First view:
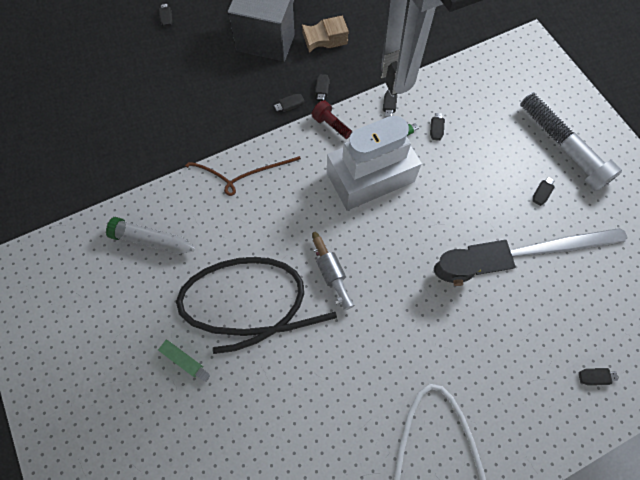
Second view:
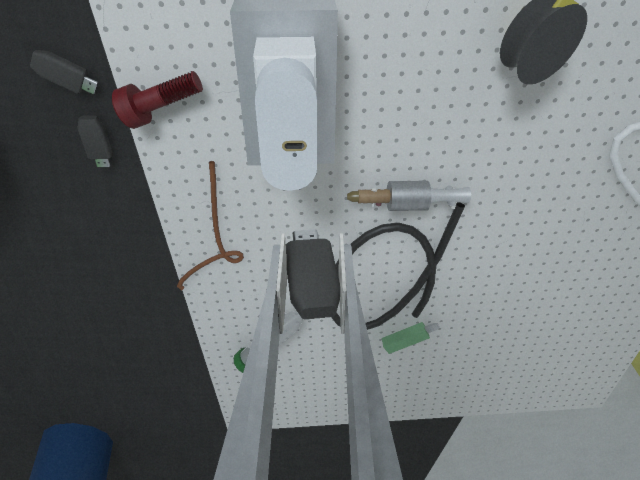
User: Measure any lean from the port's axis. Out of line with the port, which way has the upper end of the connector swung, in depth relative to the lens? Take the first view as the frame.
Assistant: Toward the lens
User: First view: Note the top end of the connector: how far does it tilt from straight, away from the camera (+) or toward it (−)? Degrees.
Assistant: -6°
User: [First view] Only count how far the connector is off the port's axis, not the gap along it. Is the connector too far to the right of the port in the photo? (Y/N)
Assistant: Y
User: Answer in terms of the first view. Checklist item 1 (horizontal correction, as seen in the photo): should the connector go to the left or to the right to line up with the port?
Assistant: Left
